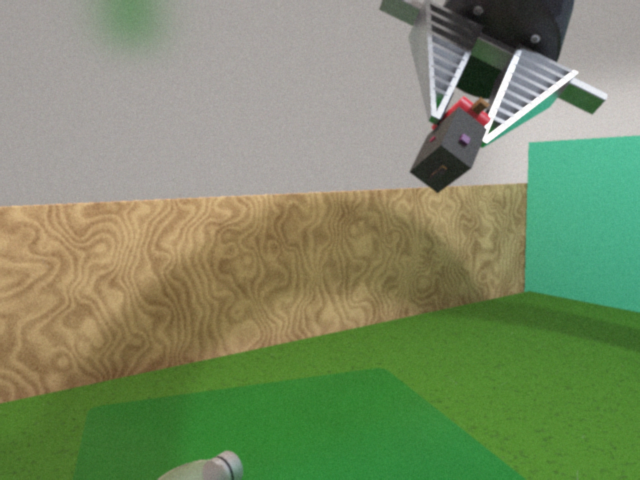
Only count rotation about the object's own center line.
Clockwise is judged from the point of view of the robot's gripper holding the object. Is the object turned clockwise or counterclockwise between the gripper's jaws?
counterclockwise
